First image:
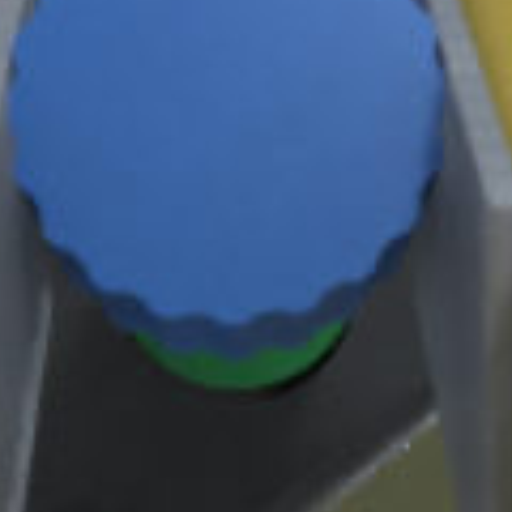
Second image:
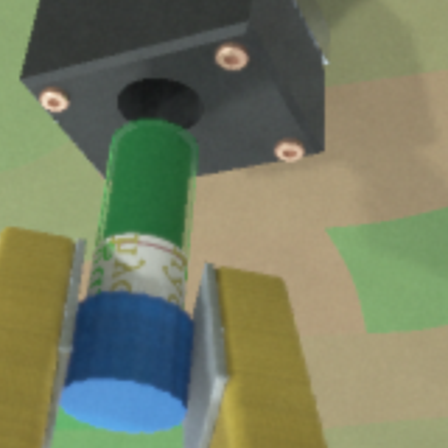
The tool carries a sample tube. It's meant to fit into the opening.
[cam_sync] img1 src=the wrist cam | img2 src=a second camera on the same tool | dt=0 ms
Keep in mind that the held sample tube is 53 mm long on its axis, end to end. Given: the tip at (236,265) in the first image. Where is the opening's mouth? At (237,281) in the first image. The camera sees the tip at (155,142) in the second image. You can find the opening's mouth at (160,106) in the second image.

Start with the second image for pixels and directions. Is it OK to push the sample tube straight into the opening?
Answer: Yes. It's lined up and straight, so guide it straight in.
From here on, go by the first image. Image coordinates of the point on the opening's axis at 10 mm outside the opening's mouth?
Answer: (235,260)
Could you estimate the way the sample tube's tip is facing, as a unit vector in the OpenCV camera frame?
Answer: [-0.01, 0.30, 0.95]
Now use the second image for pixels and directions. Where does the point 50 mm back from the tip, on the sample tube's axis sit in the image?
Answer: (123,391)
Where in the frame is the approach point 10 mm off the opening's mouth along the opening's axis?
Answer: (155,146)
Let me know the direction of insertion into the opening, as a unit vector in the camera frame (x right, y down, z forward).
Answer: [0.11, -0.76, 0.64]
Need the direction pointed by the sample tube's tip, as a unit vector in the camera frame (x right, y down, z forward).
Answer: [0.11, -0.76, 0.64]
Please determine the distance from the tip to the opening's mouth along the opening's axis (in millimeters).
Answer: 9.2 mm
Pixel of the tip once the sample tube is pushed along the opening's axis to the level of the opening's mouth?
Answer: (160,105)
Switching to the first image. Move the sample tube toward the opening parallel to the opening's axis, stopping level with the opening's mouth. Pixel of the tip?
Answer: (237,284)
